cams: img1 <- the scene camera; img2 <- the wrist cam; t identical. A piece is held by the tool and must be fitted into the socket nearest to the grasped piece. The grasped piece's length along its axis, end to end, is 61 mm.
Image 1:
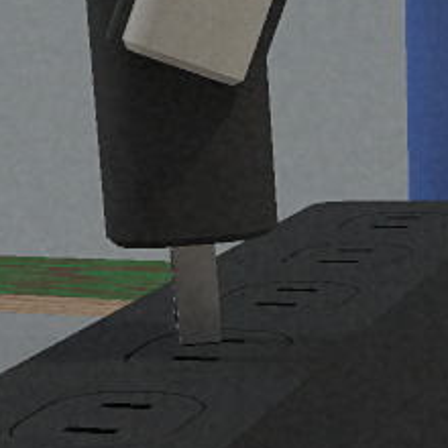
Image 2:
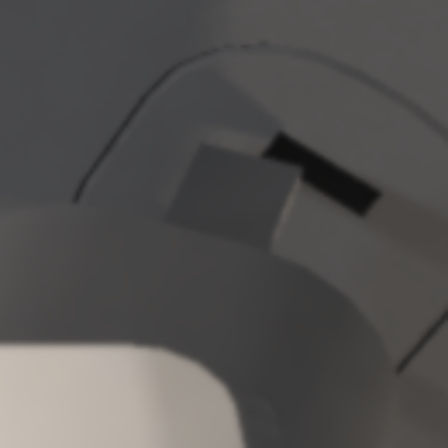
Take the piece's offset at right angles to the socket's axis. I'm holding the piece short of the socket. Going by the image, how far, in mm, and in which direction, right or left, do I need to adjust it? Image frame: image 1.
1.6 mm, right
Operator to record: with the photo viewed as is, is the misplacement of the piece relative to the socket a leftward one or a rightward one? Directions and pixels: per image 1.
Leftward
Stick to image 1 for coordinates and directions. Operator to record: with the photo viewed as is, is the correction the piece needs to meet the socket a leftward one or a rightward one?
Rightward
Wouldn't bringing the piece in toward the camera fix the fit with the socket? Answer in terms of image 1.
Yes
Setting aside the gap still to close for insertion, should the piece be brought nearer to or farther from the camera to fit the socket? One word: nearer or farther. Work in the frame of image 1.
nearer
